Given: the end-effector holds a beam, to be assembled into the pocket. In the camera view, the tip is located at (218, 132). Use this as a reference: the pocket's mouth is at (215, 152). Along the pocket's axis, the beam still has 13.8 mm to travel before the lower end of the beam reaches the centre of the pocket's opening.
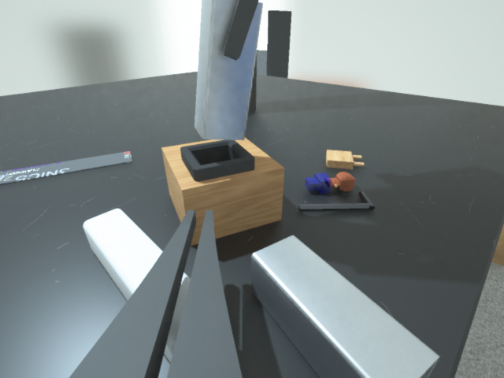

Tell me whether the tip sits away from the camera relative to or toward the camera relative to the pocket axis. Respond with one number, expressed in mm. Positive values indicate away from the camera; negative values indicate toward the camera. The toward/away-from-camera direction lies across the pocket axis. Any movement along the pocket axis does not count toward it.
2.2
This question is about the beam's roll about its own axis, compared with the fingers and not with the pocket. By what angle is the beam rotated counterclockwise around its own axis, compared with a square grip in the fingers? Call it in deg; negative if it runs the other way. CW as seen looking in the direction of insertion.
8
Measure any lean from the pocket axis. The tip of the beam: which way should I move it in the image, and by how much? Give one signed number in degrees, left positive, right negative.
-9°
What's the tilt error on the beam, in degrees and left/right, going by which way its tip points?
9° left
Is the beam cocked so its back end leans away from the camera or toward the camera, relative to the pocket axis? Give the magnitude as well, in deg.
2° away
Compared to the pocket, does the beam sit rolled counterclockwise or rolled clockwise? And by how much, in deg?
4° clockwise
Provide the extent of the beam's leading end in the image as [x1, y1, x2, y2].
[193, 126, 245, 140]
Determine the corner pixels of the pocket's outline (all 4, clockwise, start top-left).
(190, 148), (228, 142), (243, 156), (201, 163)
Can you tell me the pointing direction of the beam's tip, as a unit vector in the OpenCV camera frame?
[-0.14, 0.89, 0.44]
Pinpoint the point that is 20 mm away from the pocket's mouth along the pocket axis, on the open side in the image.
(214, 125)
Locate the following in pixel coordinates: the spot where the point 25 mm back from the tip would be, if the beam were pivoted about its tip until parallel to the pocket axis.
(216, 96)
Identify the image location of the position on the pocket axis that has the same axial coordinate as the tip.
(214, 134)
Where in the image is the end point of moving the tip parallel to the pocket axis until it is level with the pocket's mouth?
(219, 150)
